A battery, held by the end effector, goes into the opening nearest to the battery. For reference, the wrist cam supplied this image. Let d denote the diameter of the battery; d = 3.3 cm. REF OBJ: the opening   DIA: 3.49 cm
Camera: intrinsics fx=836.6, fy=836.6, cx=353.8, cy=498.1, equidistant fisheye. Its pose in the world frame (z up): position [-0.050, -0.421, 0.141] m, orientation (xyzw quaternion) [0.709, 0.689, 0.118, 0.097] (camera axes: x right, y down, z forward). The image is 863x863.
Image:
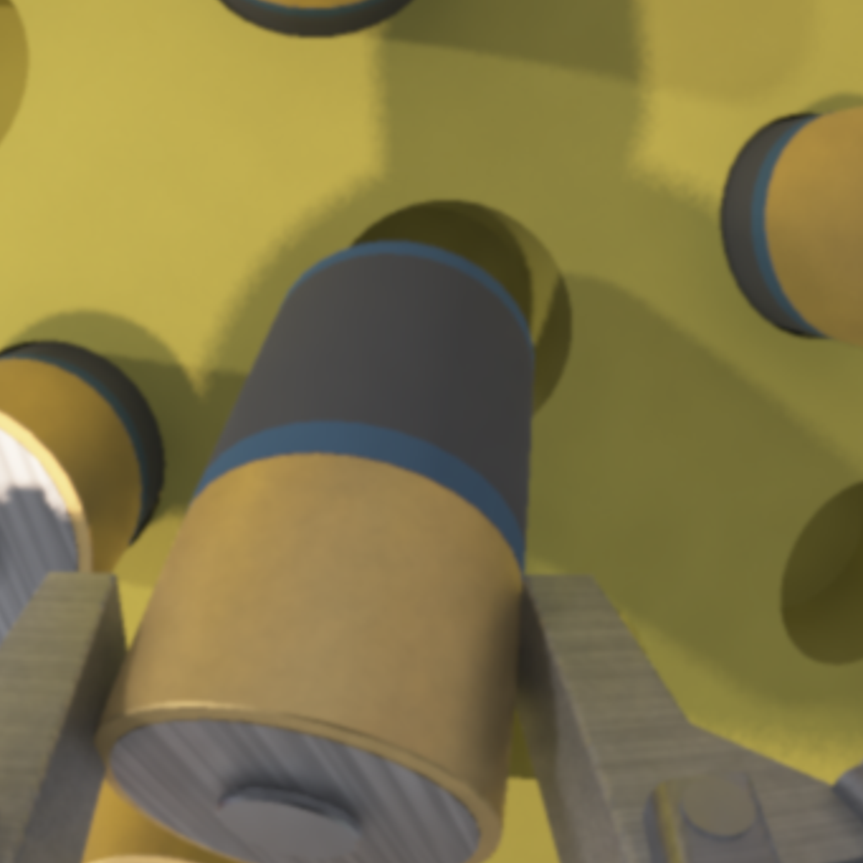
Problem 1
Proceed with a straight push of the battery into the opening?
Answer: No. Swing the battery's tail end 12° right and 28° up in the image, pivoting on its tip. Shift the battery 7.1 mm right and 2.8 mm up in the image. Then guide it straight in.

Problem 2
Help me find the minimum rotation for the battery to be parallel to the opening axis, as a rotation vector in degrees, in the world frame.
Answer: [-13, -28, 0]

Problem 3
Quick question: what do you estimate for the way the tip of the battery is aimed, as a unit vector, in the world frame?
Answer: [-0.46, 0.22, -0.86]

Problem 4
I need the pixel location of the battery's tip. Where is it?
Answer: (402, 355)

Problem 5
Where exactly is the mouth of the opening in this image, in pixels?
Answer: (449, 327)

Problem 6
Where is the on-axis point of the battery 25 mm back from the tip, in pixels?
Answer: (369, 494)

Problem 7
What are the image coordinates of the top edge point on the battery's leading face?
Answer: (393, 239)

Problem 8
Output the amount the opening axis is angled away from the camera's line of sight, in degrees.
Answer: 10

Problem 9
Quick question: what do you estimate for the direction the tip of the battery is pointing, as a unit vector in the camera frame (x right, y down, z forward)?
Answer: [0.18, -0.70, 0.69]

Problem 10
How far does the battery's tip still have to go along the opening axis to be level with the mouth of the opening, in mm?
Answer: Hard to tell when looking along the axis: roughly 0 to 11 mm. A side view would help.

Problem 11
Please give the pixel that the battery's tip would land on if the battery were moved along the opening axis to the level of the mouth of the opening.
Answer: (397, 347)
